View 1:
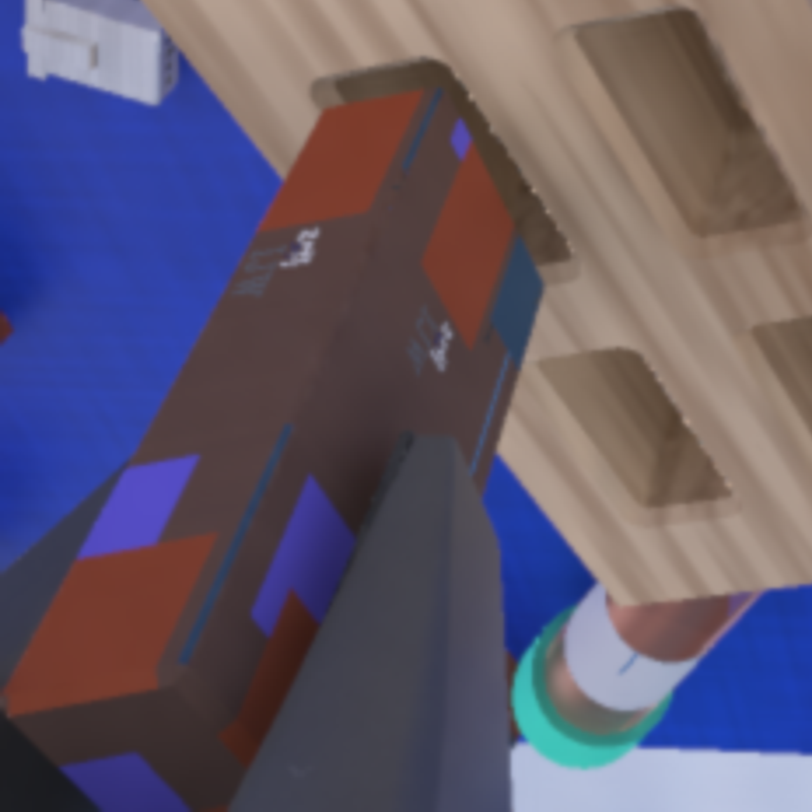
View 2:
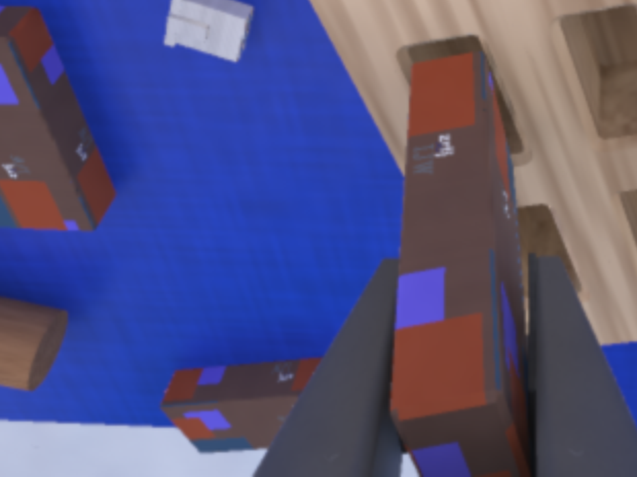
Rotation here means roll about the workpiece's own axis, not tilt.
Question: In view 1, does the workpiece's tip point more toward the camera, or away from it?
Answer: away
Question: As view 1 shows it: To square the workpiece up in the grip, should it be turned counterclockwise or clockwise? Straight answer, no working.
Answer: clockwise
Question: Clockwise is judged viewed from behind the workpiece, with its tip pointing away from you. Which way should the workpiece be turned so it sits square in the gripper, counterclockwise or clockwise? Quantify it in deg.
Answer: 9° clockwise
